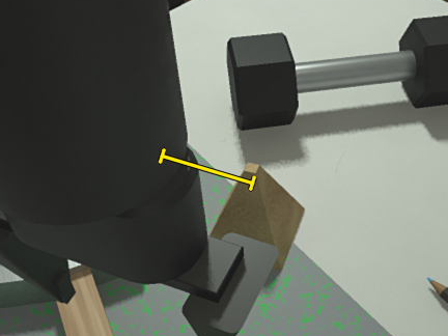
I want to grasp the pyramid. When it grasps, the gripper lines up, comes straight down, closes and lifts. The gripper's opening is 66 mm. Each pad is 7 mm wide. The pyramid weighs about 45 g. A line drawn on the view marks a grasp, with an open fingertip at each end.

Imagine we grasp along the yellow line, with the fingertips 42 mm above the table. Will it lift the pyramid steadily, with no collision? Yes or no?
No
